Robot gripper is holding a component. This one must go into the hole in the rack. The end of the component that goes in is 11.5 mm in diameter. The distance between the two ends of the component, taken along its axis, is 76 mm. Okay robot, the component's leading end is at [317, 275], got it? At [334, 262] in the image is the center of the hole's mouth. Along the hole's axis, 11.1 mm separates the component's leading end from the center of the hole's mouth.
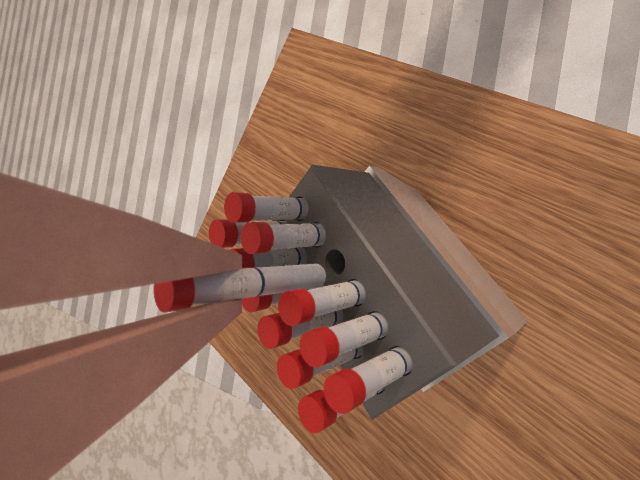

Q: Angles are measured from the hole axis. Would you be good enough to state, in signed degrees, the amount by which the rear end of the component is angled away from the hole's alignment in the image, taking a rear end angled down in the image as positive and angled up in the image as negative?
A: -2°
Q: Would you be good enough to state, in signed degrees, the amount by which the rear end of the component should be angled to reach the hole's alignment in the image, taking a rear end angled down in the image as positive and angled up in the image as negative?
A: +2°
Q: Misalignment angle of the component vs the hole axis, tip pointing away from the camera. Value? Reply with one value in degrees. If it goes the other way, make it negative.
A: 1
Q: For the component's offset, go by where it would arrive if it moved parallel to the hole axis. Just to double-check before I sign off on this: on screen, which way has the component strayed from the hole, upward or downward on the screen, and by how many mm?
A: Downward, 4.9 mm
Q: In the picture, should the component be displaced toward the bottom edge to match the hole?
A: No
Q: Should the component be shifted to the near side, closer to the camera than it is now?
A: Yes
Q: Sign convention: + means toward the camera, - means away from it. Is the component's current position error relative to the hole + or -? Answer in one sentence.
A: The error is -.
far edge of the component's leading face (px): [309, 276]
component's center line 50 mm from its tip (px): [230, 284]
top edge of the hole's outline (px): [332, 249]
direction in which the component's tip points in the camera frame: [0.66, 0.00, 0.75]
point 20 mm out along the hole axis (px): [306, 266]
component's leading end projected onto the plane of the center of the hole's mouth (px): [332, 273]
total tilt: 3°
